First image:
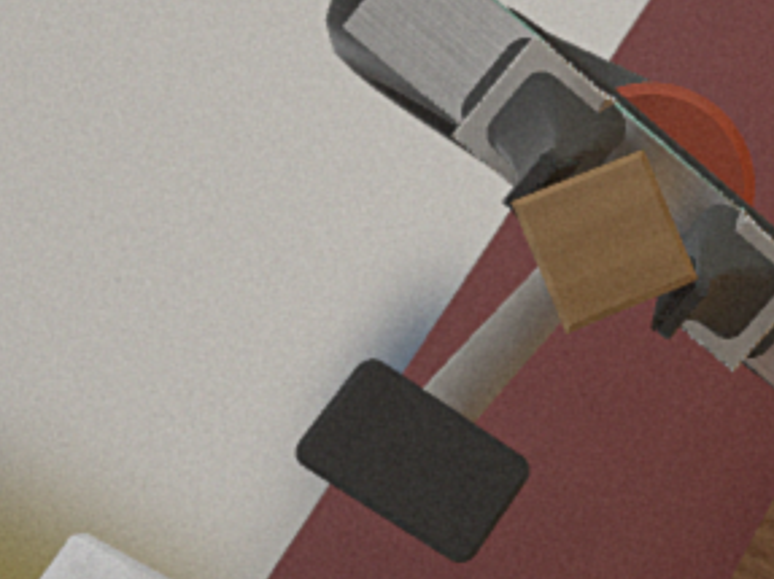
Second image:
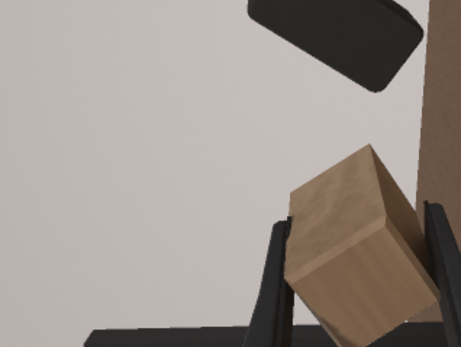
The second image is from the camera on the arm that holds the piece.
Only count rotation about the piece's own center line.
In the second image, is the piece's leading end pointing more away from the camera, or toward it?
Away
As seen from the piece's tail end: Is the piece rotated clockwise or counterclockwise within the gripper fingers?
Counterclockwise
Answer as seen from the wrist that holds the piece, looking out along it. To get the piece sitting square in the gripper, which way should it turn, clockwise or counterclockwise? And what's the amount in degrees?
27 deg clockwise
